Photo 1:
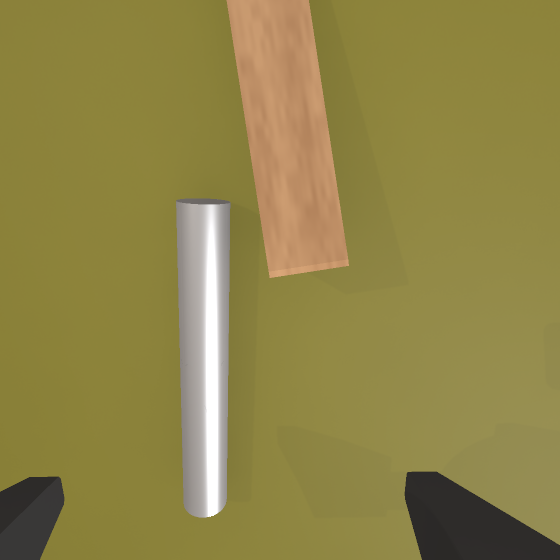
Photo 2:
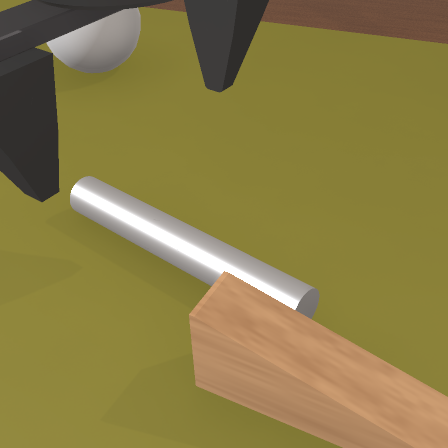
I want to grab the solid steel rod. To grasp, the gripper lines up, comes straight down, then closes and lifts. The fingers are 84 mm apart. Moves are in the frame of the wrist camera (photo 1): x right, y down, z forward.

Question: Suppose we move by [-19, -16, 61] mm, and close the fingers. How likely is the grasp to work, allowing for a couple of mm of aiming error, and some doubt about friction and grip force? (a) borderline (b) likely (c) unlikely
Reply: a
